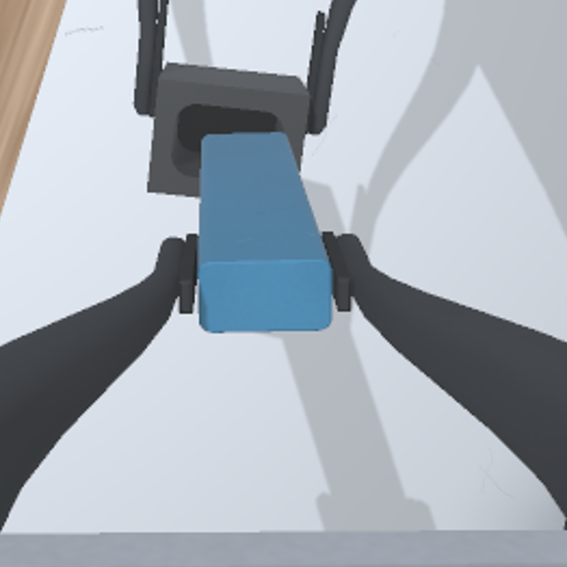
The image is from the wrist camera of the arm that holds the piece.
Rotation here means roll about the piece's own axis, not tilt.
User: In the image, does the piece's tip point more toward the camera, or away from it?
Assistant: away
